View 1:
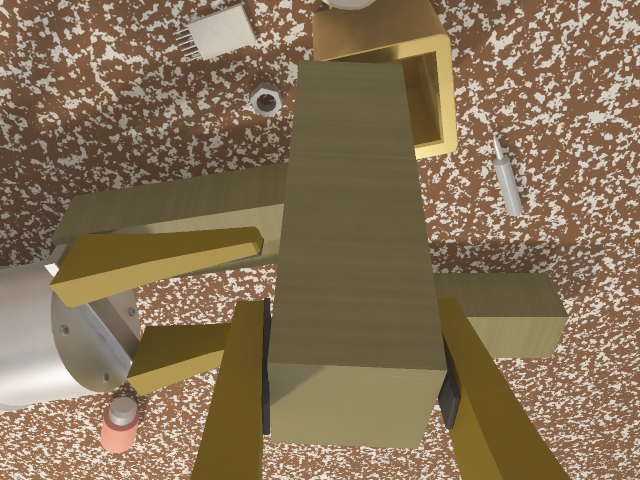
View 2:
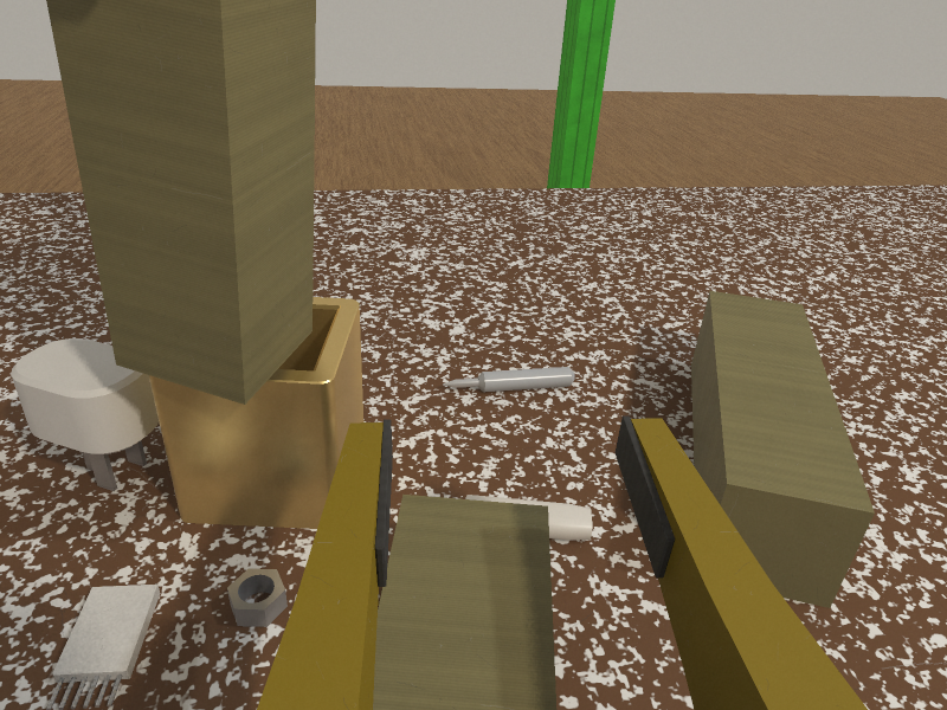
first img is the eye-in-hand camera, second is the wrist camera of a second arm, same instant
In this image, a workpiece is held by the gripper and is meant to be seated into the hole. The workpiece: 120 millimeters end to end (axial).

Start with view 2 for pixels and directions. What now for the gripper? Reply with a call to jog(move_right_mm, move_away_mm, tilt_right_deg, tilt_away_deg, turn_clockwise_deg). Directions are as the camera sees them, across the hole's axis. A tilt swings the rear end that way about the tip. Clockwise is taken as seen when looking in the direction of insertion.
jog(11.6, 12.0, -3, 6, -15)
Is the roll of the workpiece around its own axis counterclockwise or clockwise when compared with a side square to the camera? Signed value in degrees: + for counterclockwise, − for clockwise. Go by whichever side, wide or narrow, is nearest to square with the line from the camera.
-35
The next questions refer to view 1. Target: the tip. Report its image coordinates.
(347, 106)
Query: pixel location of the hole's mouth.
(389, 109)
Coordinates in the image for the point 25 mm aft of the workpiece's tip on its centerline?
(347, 148)
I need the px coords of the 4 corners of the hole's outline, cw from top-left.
(333, 75), (433, 53), (441, 141), (351, 159)
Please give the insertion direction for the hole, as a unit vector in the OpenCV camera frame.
[-0.02, -0.64, 0.77]
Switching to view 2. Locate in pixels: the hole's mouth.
(263, 332)
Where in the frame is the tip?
(220, 347)
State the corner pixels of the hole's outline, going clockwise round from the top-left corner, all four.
(221, 301), (337, 307), (312, 368), (177, 362)
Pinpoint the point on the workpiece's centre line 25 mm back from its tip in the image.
(213, 264)
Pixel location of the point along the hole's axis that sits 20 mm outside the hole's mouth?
(255, 268)
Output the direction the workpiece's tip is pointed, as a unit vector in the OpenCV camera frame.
[-0.14, 0.81, 0.57]
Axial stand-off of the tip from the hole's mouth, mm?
3.8 mm
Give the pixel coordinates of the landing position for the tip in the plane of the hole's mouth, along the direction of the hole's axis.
(222, 359)
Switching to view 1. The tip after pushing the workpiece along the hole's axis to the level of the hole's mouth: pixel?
(346, 102)
